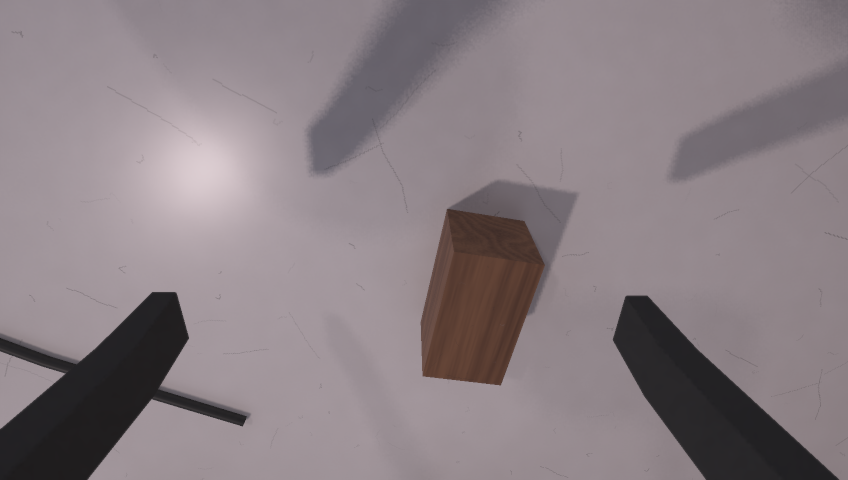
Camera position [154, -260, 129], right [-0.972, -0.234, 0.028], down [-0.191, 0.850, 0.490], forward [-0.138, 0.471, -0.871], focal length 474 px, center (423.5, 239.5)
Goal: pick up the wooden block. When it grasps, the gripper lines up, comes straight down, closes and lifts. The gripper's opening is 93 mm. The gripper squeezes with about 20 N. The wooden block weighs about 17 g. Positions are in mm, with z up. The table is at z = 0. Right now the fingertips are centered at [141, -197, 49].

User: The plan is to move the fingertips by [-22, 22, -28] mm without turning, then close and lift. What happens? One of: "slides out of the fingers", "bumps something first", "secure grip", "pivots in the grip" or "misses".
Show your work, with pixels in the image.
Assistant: Open fingertips: [301, 327] and [617, 329]
Their height above the table: 22 mm
Way in: clear.
The fingers overlap it by 4 mm from their tips.
Width at the pads: 26 mm
Once gripped, the pads press on it about 5° from head-on.
Weight: about 17 g
Center of mass: [474, 297], 5 mm horizontally from the middle of where it's gripped
The pads can hold that.
Answer: secure grip
